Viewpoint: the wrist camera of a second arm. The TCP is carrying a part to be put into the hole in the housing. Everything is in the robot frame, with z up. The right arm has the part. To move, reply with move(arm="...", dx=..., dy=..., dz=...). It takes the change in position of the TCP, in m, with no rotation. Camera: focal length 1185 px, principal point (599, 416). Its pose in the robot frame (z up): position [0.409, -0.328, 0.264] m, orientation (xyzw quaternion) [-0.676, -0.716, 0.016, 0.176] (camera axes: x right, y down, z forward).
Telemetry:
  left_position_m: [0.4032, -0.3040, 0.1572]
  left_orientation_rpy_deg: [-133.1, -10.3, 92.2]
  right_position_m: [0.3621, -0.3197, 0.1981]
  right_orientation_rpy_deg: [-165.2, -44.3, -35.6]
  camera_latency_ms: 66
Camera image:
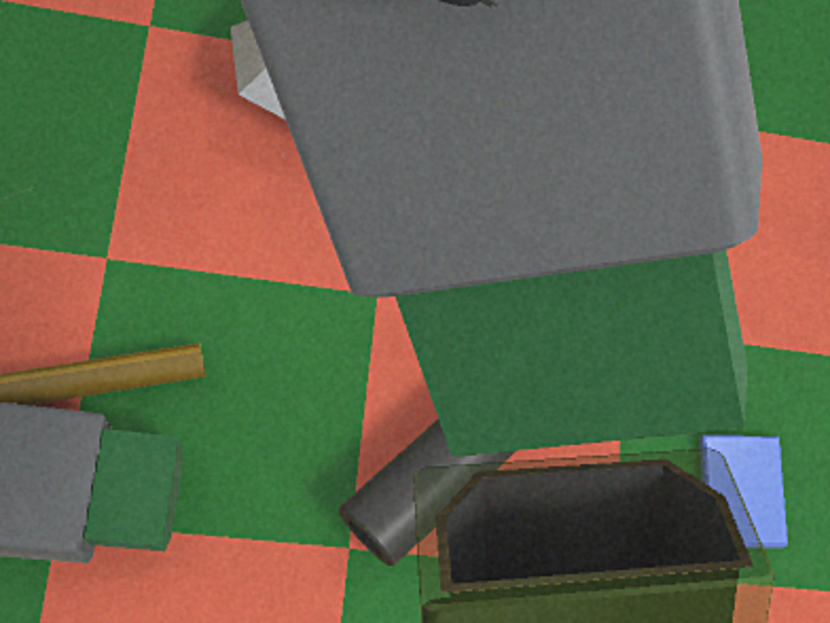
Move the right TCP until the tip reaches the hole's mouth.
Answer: move(arm="right", dx=0.0083, dy=0.0005, dz=-0.0085)
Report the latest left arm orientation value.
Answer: [-133.1, -10.3, 92.2]
